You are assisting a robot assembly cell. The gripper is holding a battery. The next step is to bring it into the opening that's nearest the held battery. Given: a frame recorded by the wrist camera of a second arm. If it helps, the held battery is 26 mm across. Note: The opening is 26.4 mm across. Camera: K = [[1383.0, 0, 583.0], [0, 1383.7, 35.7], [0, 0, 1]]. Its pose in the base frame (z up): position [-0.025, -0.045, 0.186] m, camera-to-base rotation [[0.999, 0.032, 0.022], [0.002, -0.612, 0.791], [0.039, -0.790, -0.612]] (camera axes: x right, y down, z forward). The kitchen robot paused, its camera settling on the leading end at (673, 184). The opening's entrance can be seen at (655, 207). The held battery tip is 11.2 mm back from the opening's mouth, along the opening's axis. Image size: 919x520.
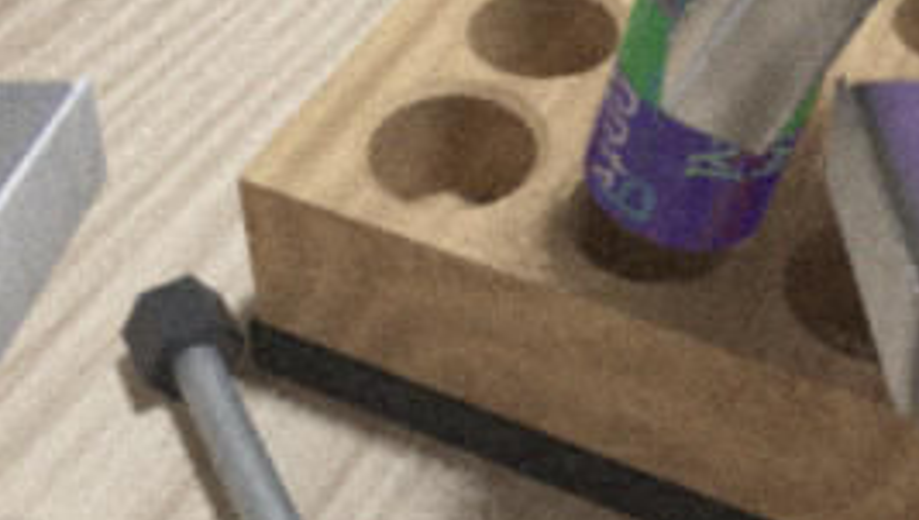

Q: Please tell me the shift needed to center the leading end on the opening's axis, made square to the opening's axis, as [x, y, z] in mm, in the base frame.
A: [-1.4, 6.7, 0.0]
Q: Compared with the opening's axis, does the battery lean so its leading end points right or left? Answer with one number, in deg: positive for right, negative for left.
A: -11
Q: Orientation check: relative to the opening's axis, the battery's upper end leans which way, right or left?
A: right
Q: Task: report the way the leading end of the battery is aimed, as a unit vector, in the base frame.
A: [-0.20, -0.05, -0.98]
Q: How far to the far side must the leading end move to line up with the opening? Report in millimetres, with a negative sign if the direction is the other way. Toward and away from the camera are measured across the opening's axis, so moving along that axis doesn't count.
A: 6.4
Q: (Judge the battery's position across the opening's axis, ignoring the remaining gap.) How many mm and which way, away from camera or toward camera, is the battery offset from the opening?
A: 6.4 mm toward the camera.
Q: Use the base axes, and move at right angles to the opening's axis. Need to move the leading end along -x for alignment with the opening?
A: yes
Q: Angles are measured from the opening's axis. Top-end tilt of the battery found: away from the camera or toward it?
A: The top end is tilted 4° away from the camera.
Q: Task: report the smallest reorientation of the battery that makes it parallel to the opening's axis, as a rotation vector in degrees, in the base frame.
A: [3, -12, 0]
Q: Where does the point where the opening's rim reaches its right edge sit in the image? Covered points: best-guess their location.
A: (745, 217)
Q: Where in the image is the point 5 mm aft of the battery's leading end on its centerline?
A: (684, 156)
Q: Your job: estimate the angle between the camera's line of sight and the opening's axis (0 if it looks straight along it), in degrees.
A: 45 degrees
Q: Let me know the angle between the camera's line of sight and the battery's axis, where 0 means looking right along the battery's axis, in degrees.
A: 52 degrees
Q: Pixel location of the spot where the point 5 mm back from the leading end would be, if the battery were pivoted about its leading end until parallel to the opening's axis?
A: (676, 157)
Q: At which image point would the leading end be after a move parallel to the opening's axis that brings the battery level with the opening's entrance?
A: (667, 240)
